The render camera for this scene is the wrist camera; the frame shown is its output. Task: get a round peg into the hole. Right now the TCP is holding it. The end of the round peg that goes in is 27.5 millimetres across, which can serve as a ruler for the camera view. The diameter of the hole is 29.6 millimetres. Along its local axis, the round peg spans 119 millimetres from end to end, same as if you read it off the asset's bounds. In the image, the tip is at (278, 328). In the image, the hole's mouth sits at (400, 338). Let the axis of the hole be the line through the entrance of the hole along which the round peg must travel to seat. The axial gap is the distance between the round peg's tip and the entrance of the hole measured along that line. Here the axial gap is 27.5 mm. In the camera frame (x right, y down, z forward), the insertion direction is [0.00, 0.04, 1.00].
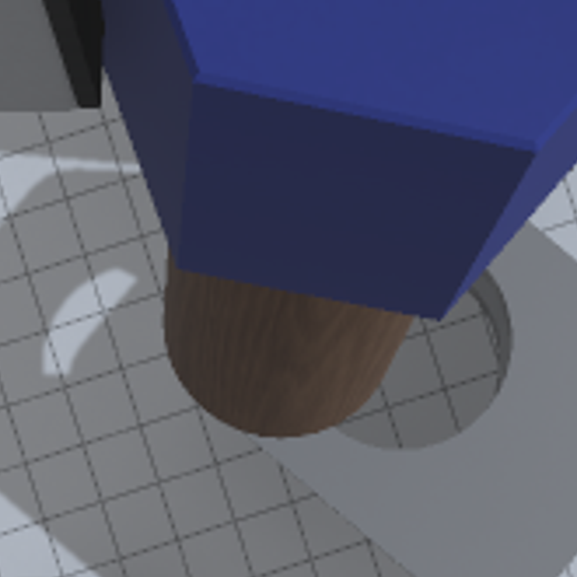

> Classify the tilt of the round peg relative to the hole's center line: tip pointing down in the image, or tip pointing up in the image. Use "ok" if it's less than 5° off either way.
Down
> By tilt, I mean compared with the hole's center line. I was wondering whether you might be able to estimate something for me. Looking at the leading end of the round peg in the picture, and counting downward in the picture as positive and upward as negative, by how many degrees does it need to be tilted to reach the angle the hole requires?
-8°
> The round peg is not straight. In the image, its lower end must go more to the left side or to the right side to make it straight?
right
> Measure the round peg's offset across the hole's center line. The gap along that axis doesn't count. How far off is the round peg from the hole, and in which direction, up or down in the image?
1.8 mm down
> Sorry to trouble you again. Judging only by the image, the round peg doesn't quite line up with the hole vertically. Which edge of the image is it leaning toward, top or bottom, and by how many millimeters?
Bottom, 1.8 mm
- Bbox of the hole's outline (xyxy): [289, 228, 512, 449]
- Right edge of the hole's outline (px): (512, 338)
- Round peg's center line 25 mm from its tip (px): (295, 268)
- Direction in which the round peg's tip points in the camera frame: [-0.12, 0.18, 0.98]
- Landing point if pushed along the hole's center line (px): (289, 352)
